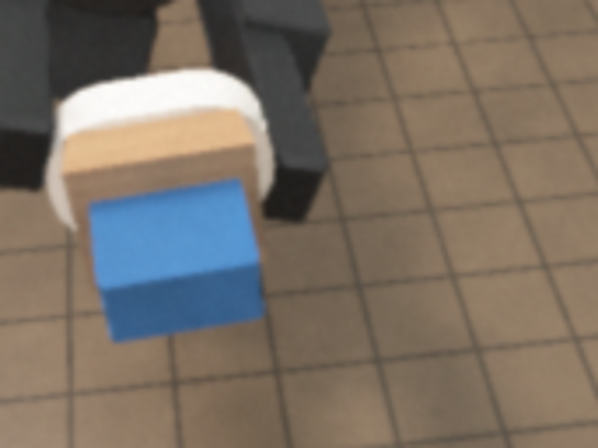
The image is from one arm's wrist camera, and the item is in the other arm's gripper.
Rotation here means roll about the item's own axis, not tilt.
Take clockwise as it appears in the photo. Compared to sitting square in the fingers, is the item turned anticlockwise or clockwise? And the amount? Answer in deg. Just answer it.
anticlockwise, 21°

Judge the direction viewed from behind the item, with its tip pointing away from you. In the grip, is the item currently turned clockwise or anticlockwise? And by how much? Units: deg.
clockwise, 21°
